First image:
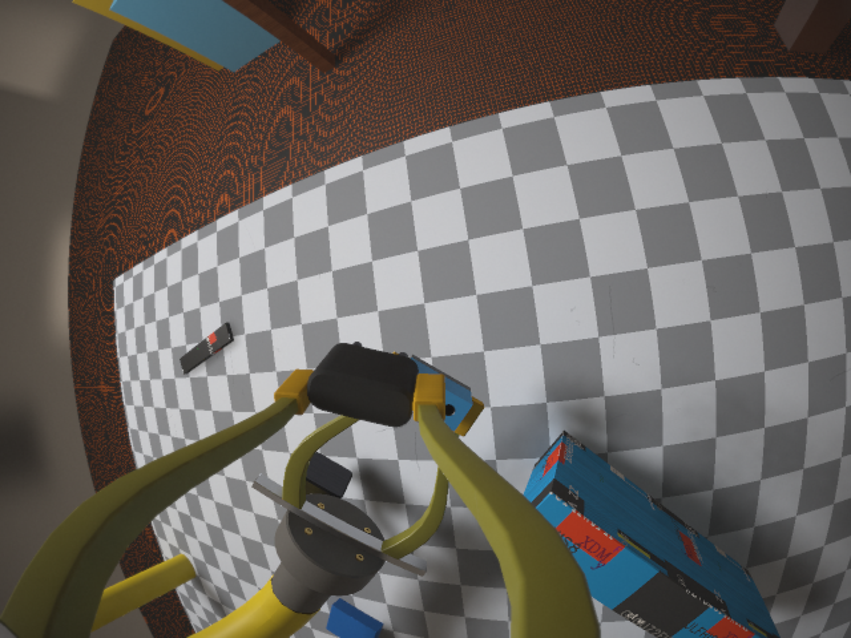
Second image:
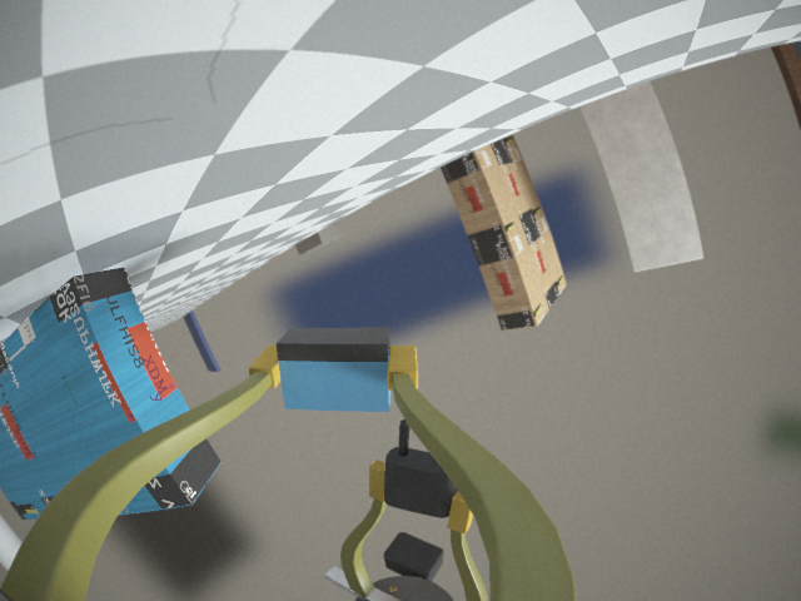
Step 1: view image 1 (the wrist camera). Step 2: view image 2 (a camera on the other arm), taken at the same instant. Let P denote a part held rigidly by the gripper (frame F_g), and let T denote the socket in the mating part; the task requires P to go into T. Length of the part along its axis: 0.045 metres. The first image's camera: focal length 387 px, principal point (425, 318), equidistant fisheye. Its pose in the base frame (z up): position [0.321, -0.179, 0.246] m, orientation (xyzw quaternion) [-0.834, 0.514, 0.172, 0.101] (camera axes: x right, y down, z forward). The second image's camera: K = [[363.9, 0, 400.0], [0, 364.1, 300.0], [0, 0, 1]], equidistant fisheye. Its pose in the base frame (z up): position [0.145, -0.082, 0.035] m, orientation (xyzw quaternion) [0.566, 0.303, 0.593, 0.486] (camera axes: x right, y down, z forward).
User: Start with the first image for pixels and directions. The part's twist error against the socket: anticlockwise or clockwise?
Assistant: The twist error is anticlockwise.
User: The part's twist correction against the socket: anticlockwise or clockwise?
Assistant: The twist correction is clockwise.
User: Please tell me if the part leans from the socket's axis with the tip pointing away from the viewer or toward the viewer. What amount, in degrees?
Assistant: toward, 4 degrees
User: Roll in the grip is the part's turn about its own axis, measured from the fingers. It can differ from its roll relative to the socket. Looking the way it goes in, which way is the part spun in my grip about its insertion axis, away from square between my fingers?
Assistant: Clockwise
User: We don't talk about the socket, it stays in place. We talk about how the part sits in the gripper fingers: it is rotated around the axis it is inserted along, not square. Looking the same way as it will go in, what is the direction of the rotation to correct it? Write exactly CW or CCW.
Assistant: CCW
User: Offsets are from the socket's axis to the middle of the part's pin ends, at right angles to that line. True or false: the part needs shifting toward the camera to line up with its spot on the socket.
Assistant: False
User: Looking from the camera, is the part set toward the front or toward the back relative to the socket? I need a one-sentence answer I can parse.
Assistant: It is set toward the front.
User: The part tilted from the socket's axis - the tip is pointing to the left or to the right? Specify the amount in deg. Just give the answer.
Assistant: left, 3 degrees
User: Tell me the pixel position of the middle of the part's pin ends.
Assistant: (380, 351)
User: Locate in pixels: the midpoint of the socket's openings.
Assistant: (431, 400)
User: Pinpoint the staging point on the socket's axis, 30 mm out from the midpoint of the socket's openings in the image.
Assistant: (428, 428)
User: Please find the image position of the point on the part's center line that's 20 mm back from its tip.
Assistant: (372, 369)
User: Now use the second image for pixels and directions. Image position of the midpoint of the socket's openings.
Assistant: (339, 399)
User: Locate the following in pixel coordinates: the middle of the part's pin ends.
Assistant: (427, 425)
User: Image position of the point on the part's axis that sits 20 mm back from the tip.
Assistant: (423, 464)
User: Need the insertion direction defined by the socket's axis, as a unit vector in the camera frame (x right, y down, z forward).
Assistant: [-0.01, -0.97, -0.23]
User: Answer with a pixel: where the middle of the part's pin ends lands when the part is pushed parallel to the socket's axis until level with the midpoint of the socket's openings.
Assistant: (428, 380)
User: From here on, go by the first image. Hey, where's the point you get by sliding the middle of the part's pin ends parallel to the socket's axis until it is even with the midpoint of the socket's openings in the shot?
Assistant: (388, 339)
